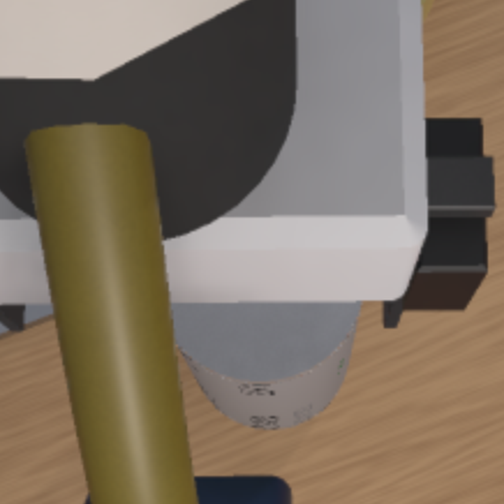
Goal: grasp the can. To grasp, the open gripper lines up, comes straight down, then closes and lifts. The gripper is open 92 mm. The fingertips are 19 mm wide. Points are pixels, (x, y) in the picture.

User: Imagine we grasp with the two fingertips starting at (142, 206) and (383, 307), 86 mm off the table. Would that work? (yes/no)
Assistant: yes
